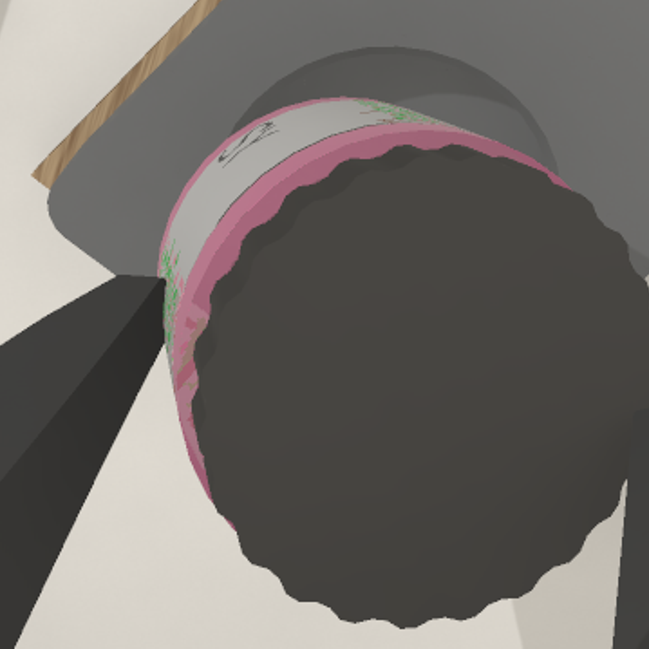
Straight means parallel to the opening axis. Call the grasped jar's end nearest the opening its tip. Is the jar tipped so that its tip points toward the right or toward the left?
Its tip points toward the left.

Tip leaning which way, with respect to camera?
Away from the camera.

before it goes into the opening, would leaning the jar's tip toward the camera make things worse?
no

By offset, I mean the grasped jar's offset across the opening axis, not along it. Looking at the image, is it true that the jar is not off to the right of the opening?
Yes

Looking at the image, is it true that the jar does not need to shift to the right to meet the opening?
No

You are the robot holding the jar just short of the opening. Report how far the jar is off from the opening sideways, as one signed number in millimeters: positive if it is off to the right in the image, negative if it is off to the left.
-7.6 mm
